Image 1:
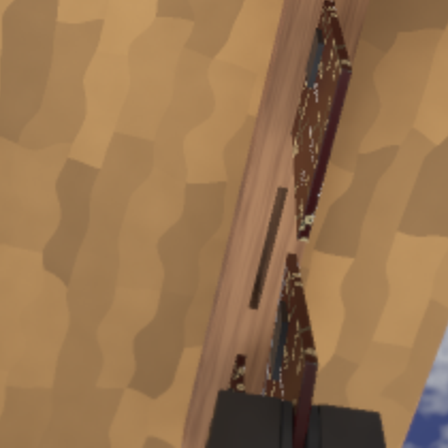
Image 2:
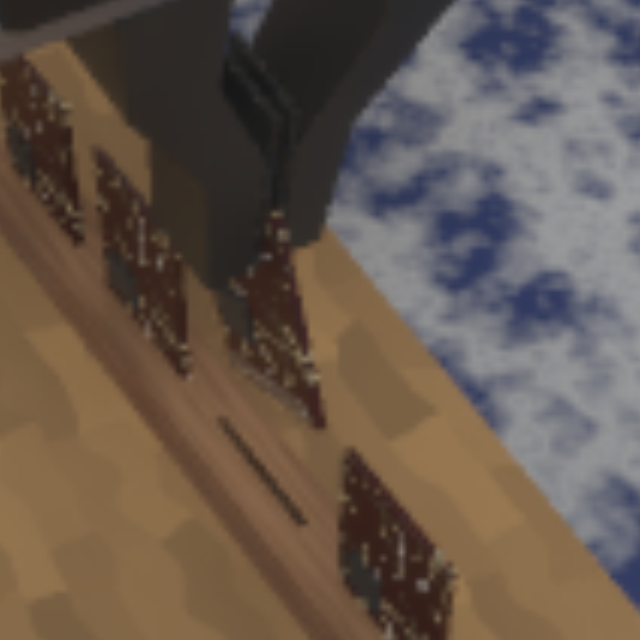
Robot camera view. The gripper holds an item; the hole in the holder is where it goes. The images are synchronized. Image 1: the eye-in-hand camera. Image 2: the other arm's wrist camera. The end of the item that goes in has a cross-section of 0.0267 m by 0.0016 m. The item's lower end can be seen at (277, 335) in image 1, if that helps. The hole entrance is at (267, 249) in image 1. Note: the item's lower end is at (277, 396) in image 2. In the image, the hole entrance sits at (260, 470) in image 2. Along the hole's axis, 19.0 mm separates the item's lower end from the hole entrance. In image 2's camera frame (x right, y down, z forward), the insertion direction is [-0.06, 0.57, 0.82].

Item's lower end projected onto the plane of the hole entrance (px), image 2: (277, 472)
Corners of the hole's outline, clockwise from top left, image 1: (278, 186), (288, 188), (258, 310), (248, 308)
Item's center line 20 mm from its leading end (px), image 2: (253, 286)
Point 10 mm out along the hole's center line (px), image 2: (260, 431)
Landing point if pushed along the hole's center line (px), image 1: (276, 259)
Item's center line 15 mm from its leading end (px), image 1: (281, 383)
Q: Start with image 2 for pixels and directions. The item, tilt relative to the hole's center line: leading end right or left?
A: Right
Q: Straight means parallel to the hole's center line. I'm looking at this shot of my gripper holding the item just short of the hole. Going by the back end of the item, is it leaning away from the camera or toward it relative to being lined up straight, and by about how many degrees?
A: Away from the camera, 15°
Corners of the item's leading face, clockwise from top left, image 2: (230, 365), (238, 361), (327, 429), (319, 433)
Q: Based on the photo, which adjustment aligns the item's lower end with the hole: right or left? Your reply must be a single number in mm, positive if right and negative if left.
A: -2.8
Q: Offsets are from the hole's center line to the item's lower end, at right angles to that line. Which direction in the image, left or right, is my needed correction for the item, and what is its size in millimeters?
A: Left, 2.8 mm
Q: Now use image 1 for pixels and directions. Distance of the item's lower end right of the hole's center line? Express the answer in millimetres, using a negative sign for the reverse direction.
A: 1.7
